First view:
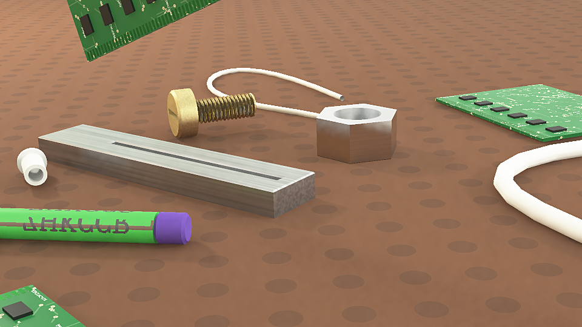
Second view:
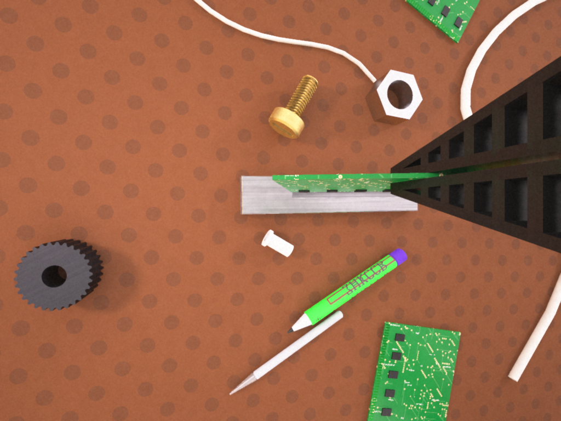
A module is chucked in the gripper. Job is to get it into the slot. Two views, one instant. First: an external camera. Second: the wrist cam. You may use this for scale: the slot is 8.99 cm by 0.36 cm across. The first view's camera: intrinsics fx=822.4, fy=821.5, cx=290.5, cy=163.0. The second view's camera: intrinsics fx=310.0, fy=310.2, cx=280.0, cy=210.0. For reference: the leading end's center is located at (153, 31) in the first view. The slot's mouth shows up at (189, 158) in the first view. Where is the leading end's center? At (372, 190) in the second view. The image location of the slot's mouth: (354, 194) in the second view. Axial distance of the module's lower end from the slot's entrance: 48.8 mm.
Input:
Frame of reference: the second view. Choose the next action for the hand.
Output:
Tilt the module's rear end 3 degrees down in the image and 21 degrees farther from the camera, pivoting on its leading end. Move the module 1.6 mm down in the image and 14.4 mm farther from the camera. Then guide it straight in.
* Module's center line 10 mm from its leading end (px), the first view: (145, 6)
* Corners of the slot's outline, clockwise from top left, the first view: (109, 142), (116, 140), (282, 176), (276, 179)
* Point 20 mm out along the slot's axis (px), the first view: (185, 108)
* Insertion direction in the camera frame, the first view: [0.03, 0.95, 0.31]
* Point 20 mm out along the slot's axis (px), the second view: (369, 193)
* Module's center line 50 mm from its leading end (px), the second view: (393, 181)
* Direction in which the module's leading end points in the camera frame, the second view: [0.13, 0.00, 0.99]
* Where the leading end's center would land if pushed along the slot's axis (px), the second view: (335, 194)
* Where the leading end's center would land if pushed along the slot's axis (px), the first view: (163, 152)

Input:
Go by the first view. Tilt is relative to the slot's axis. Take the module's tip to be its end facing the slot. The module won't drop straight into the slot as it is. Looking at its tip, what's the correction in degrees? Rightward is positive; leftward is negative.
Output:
-14°

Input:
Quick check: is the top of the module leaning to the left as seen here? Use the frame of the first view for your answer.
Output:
Yes.
